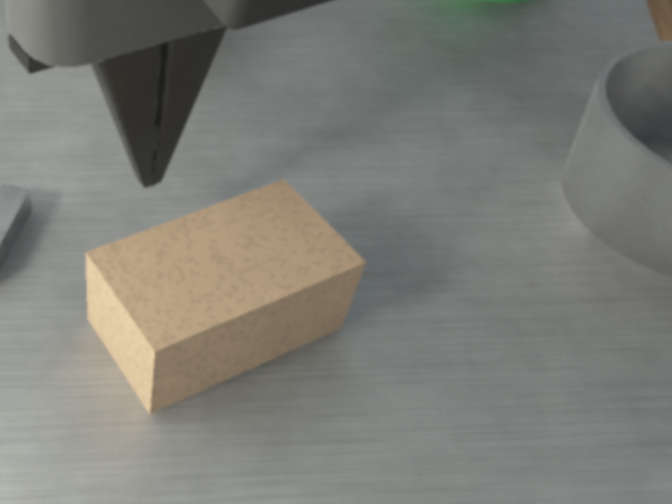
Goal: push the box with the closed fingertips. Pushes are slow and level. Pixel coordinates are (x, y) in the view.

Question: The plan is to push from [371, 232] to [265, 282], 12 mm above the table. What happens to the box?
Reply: It slides along with almost no turn.

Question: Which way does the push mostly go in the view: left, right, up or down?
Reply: left
